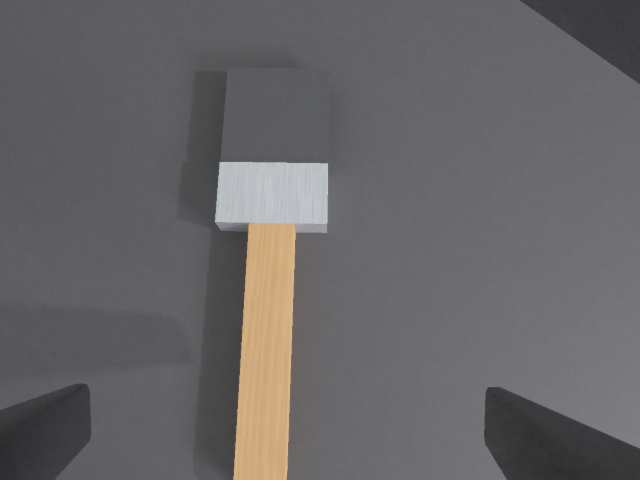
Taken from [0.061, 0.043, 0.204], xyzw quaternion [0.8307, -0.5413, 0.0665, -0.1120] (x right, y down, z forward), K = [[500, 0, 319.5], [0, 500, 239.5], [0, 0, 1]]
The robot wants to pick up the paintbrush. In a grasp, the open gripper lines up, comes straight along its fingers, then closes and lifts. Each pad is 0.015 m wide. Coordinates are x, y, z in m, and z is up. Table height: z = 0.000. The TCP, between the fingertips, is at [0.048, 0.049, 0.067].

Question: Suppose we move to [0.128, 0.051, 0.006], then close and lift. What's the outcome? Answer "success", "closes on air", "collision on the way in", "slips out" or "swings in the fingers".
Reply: collision on the way in

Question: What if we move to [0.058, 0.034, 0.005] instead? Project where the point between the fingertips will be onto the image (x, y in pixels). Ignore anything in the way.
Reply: [345, 394]

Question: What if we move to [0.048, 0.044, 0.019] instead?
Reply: [309, 408]

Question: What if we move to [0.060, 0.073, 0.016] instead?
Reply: [249, 344]

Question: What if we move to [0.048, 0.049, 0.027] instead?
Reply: [295, 404]

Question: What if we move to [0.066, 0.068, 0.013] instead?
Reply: [269, 335]
